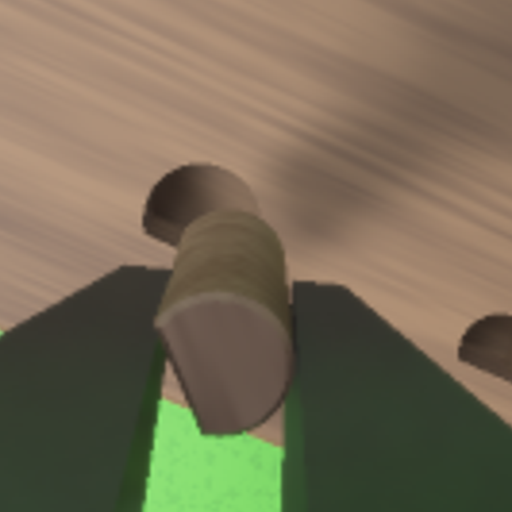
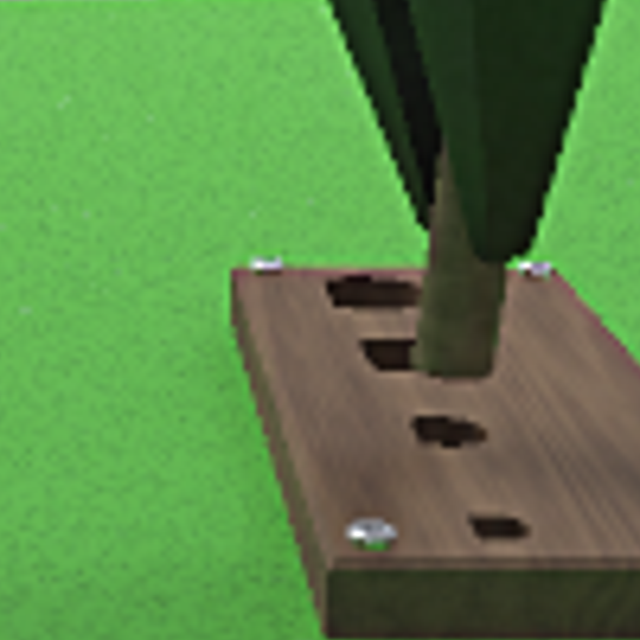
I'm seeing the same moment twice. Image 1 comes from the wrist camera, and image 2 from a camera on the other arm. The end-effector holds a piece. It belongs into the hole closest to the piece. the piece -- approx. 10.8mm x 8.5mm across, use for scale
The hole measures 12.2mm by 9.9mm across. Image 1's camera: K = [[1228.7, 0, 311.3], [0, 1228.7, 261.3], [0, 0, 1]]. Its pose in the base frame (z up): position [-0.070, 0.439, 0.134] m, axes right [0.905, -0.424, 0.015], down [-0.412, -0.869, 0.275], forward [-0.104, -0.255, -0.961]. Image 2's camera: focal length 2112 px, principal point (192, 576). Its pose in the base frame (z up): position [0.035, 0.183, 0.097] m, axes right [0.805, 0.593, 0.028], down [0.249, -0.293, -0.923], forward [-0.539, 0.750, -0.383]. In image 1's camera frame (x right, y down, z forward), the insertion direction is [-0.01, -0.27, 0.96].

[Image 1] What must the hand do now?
Tilt the piece's back end 3.3° down in the image, pivoting on its tip. Roll it 44.5° counterclockwise, as seen from its back end. Shift the piece 3.3 mm left and 1.8 mm up in the image. Then push it straight in.
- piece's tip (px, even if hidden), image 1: (229, 263)
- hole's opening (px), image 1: (201, 221)
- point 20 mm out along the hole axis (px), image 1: (185, 276)
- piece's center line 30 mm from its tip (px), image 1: (219, 353)
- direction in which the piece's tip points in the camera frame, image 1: [-0.04, -0.22, 0.97]
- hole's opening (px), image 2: (442, 431)
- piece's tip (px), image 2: (450, 369)
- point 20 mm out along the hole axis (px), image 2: (453, 281)
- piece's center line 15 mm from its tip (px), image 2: (467, 254)
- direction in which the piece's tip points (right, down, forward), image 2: [-0.09, 0.92, 0.38]
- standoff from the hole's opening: 9.5 mm
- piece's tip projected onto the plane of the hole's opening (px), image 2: (445, 440)
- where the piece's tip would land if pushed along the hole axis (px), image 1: (234, 238)

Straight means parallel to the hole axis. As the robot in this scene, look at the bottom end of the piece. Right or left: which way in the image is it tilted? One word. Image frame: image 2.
left

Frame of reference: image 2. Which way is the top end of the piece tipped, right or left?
It's tipped right.

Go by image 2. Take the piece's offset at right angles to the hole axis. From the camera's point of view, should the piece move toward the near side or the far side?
Toward the far side.
